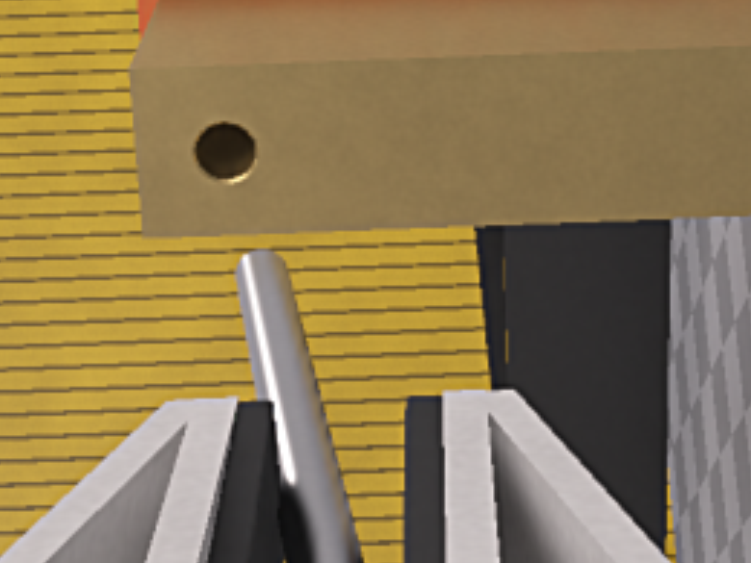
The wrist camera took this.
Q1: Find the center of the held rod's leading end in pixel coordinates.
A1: [261, 273]
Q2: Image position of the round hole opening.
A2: [225, 152]
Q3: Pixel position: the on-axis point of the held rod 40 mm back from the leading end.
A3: [311, 501]
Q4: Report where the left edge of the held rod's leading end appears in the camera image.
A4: [235, 270]
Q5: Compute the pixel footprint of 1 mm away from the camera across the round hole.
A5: 9.9
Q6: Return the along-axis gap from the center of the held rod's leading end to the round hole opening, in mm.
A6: 29 mm
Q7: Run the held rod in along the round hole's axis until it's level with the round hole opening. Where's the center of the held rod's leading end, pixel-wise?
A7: [282, 146]
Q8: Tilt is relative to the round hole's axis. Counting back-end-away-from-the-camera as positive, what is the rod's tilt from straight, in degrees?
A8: -6 degrees
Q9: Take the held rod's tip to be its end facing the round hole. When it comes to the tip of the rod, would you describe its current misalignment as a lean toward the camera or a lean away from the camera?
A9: Away
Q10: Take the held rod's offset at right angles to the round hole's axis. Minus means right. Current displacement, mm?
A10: -5 mm
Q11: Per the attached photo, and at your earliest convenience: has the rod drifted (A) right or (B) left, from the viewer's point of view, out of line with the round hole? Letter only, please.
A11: A
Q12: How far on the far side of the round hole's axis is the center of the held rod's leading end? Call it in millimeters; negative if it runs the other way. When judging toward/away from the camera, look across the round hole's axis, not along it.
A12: -2
